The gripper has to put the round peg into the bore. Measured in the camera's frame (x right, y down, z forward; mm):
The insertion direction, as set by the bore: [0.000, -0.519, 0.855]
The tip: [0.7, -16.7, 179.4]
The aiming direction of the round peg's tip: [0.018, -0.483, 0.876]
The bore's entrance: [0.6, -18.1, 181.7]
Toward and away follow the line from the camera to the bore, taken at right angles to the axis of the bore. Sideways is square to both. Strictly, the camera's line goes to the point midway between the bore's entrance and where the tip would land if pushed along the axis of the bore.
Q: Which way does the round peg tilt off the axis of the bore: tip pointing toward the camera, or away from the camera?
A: Away
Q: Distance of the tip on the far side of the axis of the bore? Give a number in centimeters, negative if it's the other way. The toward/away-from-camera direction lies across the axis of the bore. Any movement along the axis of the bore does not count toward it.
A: 0.00
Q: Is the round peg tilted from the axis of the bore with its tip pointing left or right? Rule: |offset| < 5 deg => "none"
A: none
